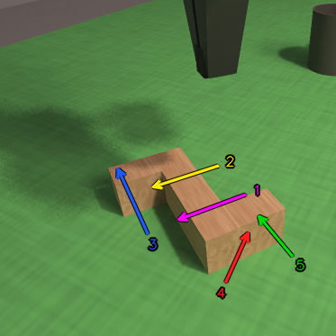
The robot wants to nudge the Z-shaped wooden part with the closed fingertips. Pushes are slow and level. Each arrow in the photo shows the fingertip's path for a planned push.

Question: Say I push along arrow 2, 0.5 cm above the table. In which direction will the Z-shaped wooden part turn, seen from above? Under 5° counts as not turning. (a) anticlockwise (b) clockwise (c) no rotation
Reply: a

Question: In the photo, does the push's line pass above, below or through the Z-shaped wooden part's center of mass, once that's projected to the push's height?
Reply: Above it

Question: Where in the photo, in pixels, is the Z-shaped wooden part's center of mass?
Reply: (192, 203)

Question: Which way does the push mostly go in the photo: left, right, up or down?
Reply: left

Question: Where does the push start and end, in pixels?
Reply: From (217, 165) to (153, 186)
